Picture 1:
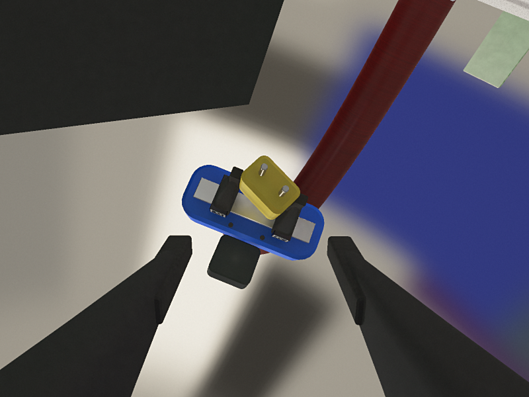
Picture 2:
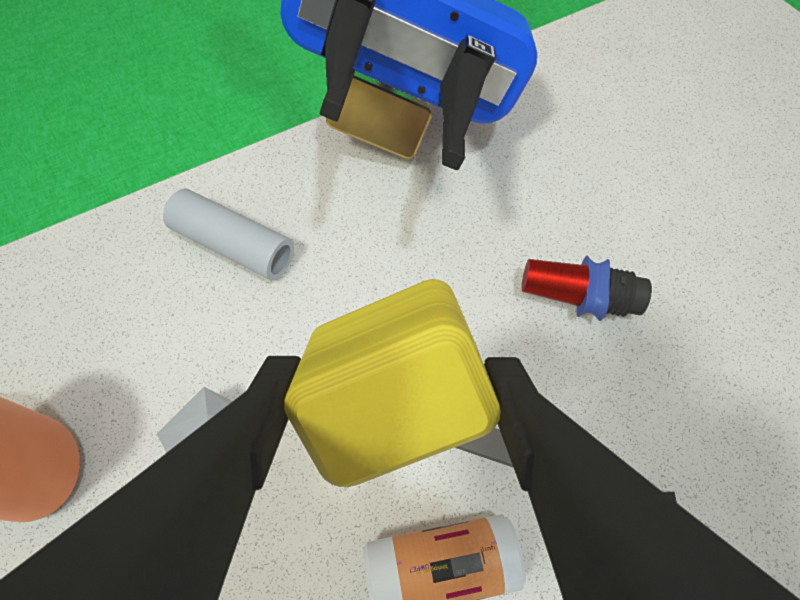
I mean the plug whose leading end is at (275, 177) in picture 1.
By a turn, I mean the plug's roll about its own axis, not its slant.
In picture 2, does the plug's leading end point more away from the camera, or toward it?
Away
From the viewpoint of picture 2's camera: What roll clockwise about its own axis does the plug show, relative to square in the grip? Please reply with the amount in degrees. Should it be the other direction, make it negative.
-25
